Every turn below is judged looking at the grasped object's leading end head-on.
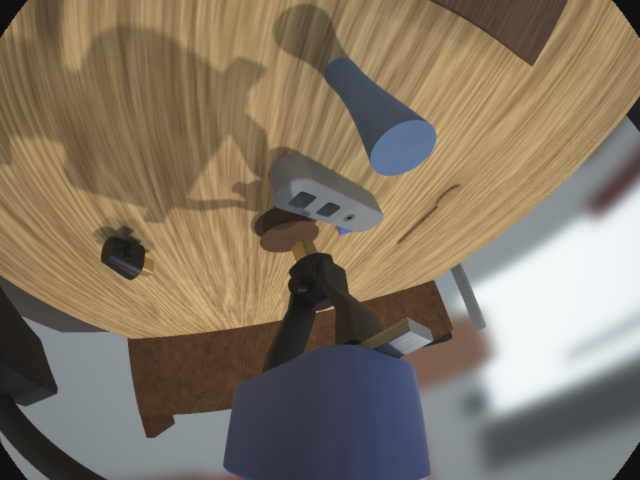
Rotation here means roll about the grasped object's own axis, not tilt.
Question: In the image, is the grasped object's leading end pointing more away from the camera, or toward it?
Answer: Away
